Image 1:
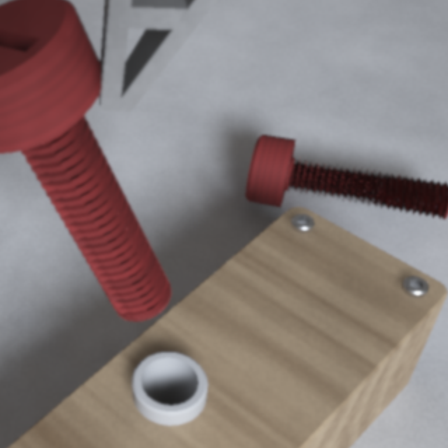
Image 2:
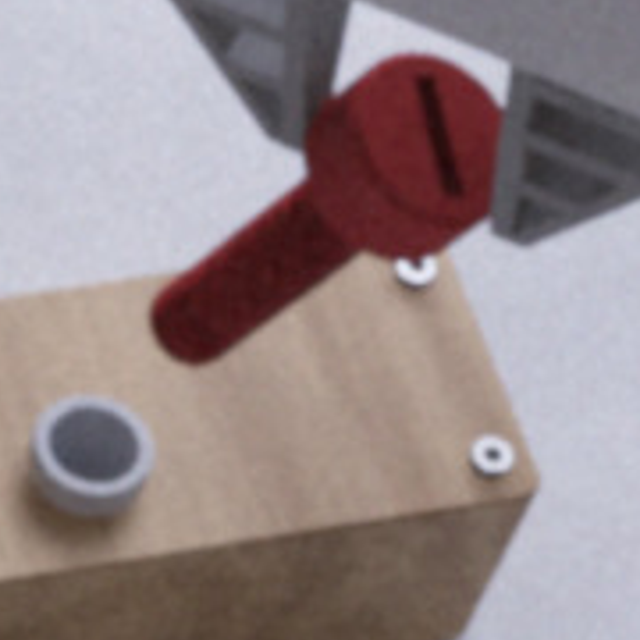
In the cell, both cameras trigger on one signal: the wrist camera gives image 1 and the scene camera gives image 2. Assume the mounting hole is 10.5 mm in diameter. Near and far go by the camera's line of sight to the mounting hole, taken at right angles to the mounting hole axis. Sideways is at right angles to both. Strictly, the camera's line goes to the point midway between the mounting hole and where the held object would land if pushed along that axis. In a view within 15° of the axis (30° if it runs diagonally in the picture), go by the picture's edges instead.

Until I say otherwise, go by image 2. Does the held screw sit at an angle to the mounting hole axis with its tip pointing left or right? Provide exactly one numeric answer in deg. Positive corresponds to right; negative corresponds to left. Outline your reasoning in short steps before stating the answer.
Tip at (186, 326)
50 mm back along its center line: (434, 138)
If it were straight, that would be at (295, 35)
The difference has a component of 166.3 px right
At about 10.33 px/mm, that's 166.3 / 10.33 = 16.1 mm
Its upper end leans asin(16.1 / 50) = 19° that way, so its tip points left
=> -19

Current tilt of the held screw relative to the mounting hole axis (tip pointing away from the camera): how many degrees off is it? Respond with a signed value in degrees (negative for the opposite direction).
5
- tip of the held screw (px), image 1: (143, 298)
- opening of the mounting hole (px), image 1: (169, 381)
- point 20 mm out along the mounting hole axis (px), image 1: (172, 313)
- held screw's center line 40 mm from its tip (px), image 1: (38, 107)
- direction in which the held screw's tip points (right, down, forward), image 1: [0.42, 0.64, 0.65]
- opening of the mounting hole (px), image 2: (93, 444)
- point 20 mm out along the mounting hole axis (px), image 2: (130, 343)
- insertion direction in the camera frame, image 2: [-0.07, 0.51, 0.86]
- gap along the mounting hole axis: 25.7 mm
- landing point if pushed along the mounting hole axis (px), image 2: (137, 457)
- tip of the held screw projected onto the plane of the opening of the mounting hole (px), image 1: (143, 387)
